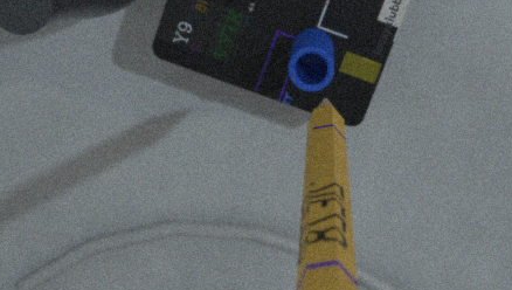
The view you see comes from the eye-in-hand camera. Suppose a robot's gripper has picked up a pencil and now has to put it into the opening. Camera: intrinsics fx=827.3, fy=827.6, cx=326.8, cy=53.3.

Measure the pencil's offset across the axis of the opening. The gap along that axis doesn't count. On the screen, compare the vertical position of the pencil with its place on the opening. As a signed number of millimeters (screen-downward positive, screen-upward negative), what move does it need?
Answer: -4 mm
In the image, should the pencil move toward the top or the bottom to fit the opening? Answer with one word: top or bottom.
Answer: top
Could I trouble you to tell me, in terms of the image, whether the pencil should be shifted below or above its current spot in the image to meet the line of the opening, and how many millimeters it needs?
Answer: Above, 4 mm
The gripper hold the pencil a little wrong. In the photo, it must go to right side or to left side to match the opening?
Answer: Left side
